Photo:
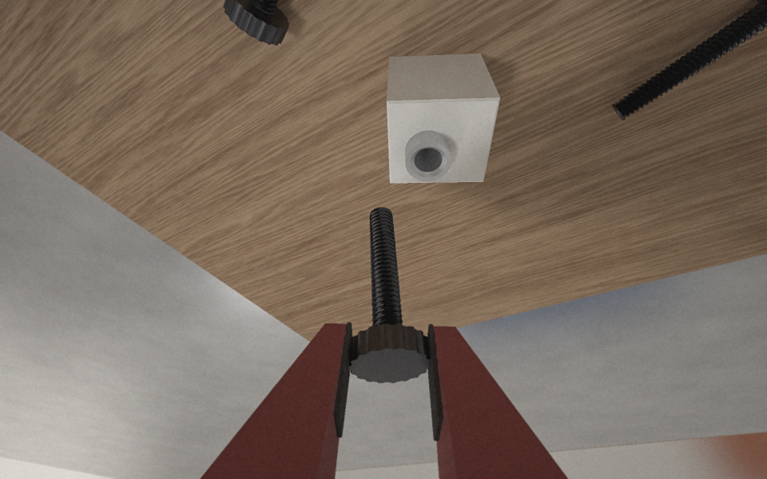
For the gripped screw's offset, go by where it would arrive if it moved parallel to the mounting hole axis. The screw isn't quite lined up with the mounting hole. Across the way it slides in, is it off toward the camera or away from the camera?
away
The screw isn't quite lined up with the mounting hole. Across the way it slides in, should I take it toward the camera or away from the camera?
toward
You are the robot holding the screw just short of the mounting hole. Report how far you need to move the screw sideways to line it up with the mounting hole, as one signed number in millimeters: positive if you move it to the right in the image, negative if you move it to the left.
+19.5 mm
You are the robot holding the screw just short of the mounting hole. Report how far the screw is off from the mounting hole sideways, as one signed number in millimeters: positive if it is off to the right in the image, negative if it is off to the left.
-19.5 mm
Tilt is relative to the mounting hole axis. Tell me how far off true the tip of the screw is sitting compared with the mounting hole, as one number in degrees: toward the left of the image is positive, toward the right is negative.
4.5°
